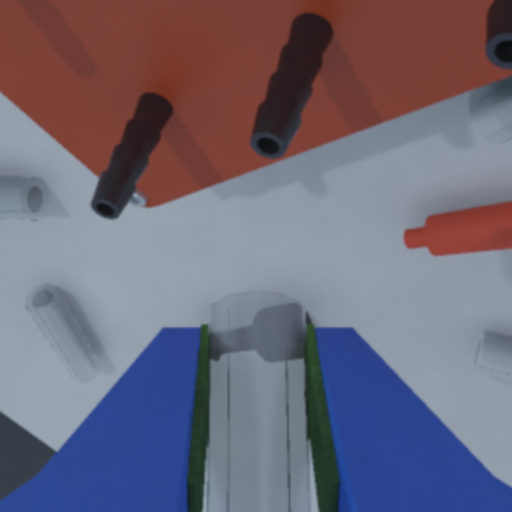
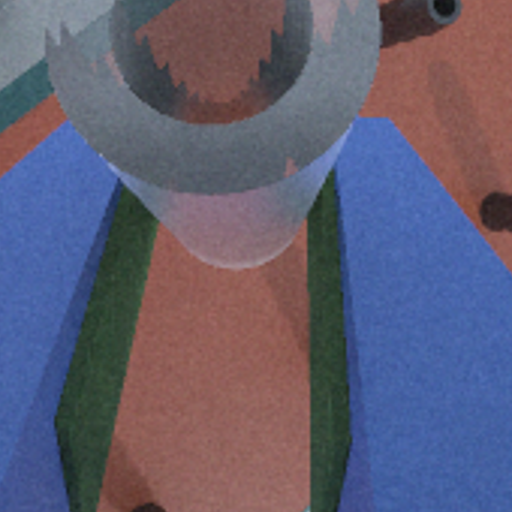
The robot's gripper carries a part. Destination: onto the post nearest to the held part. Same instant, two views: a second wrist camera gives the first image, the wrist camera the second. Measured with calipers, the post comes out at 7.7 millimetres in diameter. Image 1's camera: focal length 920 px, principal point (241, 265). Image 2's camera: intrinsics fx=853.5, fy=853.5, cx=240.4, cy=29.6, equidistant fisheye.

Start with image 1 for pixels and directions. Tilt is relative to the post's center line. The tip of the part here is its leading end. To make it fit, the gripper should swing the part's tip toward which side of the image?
Right
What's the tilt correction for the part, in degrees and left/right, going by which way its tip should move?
18° right
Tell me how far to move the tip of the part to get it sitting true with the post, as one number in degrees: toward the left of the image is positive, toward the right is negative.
-18°
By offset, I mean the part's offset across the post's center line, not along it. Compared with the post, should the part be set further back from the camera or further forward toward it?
Further back
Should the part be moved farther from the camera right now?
Yes
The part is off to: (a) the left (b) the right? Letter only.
b
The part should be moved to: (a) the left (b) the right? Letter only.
a
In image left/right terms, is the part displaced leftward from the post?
No
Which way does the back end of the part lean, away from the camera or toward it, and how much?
Away from the camera, 7 degrees.
